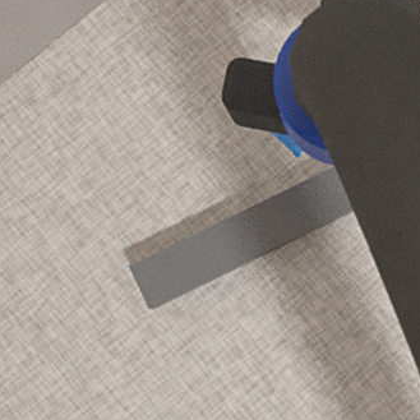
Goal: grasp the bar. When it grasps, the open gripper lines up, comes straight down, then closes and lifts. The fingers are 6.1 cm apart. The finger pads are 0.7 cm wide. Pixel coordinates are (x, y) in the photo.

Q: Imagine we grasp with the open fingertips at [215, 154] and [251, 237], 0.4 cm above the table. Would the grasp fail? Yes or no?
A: Yes
